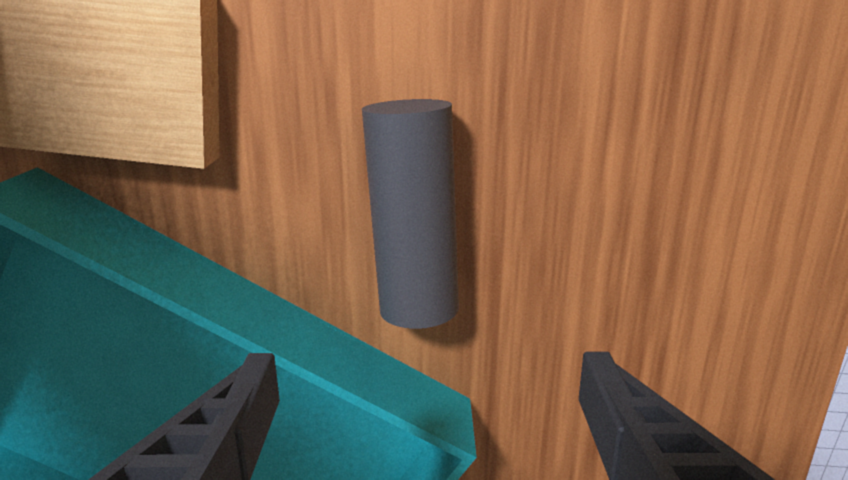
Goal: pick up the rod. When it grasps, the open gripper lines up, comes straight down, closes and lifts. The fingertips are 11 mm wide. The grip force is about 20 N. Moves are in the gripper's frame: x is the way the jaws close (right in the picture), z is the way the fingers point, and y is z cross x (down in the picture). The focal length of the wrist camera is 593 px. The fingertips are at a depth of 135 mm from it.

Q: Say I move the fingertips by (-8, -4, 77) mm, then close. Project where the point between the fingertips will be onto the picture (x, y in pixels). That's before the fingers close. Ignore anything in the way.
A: (405, 237)

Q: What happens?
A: The fingers miss it, and close on air.

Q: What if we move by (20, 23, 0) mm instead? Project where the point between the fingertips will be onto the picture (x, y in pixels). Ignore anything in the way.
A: (513, 458)

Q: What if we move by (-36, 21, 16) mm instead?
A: (295, 409)

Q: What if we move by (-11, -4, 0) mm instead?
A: (381, 363)

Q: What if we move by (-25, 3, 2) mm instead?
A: (323, 385)

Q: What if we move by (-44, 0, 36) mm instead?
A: (274, 303)

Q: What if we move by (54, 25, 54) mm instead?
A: (593, 342)

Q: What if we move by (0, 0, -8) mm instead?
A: (428, 399)

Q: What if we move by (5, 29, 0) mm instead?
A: (449, 475)
